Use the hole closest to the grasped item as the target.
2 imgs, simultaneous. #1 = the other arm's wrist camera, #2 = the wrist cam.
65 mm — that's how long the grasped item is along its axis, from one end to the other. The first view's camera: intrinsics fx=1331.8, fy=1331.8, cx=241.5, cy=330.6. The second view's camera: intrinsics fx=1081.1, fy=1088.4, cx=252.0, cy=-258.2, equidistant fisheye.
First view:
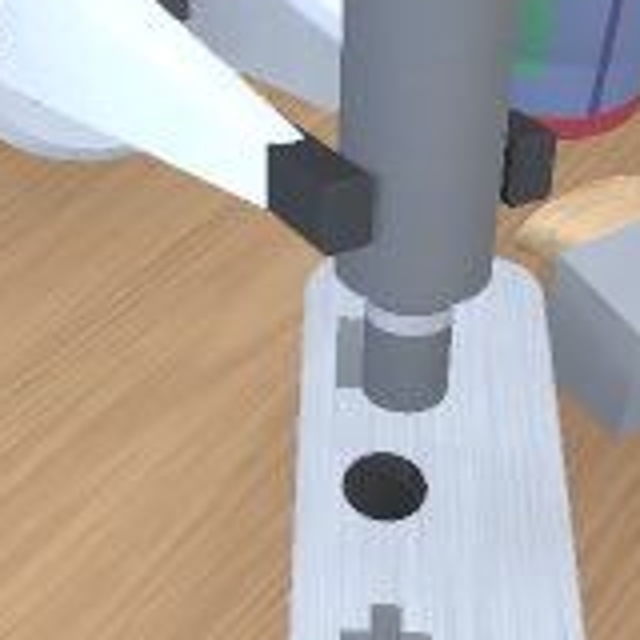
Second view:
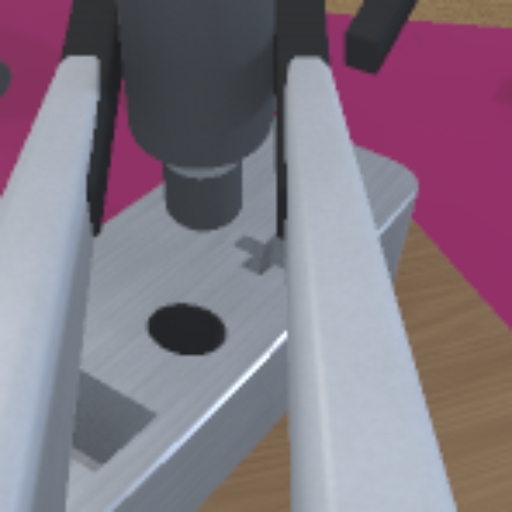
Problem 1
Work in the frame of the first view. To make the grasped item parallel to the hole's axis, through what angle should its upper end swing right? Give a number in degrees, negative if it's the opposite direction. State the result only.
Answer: +2
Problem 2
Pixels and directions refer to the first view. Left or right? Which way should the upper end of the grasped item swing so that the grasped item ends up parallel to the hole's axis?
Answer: right
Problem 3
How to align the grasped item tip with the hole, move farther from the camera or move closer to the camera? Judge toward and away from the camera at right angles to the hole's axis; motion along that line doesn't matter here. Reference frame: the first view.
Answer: farther
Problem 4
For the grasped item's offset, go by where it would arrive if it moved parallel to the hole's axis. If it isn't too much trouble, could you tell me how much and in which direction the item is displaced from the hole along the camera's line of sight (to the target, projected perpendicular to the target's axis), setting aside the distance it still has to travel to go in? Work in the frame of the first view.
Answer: 1.3 mm toward the camera
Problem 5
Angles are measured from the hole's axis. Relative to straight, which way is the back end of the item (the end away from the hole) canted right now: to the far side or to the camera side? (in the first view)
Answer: Far side
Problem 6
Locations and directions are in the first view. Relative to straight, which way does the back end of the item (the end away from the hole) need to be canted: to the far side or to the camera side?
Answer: Camera side
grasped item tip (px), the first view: (403, 389)
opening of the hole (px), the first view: (384, 486)
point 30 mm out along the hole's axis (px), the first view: (397, 360)
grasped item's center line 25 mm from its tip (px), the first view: (414, 231)
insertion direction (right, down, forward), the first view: [0.02, 0.67, 0.74]
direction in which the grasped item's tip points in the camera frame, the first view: [0.01, 0.85, 0.53]
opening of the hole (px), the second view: (186, 329)
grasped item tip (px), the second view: (204, 203)
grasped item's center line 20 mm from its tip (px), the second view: (200, 114)
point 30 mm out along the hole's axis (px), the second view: (209, 186)
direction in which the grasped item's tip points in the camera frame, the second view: [0.00, 0.90, 0.43]
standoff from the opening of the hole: 25.4 mm
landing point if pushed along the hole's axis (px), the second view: (185, 321)
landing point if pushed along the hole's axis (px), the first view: (392, 493)
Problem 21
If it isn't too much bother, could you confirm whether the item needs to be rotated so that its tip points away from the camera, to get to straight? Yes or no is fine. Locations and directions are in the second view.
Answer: No
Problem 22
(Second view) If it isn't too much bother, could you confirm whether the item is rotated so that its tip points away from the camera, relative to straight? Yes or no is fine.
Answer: Yes
